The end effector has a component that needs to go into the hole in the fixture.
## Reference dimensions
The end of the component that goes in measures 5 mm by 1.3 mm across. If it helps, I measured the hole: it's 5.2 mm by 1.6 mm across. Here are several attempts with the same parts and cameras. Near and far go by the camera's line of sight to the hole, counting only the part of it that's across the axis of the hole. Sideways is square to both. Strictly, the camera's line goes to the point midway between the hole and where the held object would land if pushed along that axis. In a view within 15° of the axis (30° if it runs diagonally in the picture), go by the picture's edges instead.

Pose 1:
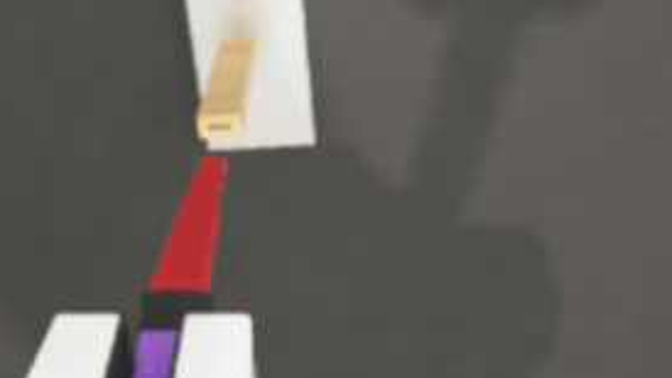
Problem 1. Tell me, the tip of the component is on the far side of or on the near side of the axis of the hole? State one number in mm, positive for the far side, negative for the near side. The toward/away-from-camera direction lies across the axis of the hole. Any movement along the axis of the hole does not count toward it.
1

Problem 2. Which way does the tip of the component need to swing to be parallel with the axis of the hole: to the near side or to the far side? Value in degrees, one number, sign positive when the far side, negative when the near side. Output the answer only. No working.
0

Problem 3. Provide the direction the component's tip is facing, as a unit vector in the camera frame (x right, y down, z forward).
[0.01, -0.47, 0.88]

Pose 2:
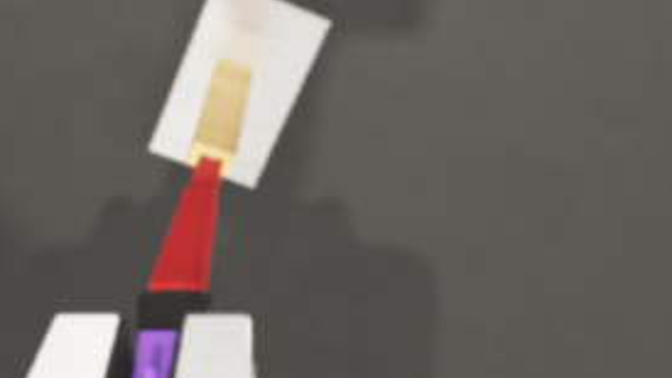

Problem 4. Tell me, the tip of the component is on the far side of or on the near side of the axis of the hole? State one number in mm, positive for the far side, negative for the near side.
0

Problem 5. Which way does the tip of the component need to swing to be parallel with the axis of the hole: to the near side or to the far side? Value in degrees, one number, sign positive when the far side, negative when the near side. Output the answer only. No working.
0

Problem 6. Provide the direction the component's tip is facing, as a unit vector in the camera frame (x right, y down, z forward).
[0.00, -0.47, 0.88]

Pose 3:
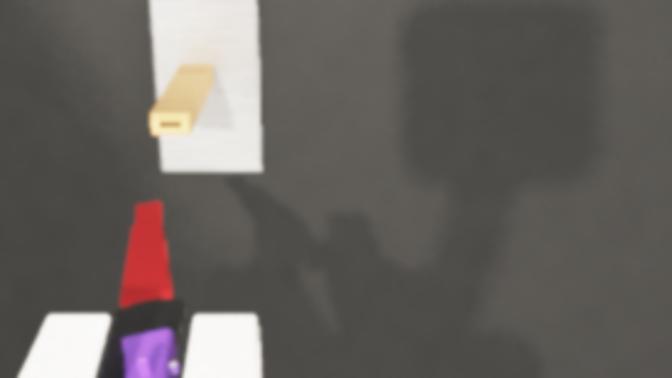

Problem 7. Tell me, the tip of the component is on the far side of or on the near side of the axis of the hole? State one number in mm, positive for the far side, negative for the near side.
7

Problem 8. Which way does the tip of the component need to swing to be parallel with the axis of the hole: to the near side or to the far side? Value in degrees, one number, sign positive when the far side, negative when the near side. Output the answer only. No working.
-6

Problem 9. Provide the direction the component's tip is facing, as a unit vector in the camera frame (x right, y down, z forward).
[-0.20, -0.31, 0.93]

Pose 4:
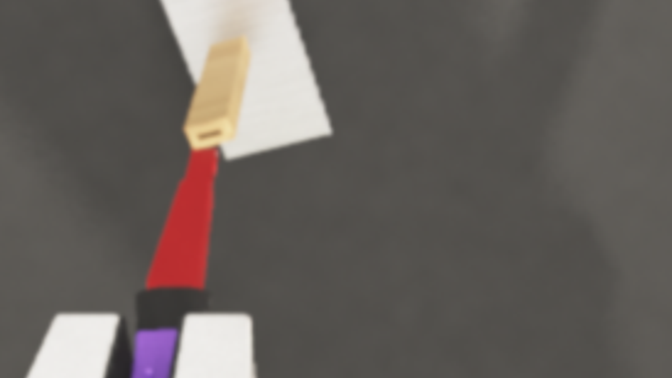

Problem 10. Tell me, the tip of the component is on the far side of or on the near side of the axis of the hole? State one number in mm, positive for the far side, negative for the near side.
2

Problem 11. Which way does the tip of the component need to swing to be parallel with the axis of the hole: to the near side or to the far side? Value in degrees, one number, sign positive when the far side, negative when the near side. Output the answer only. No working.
2

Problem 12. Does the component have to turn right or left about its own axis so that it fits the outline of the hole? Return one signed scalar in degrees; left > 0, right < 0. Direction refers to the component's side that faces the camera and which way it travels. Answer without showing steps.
16

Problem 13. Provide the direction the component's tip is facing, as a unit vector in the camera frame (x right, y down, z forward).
[-0.01, -0.51, 0.86]
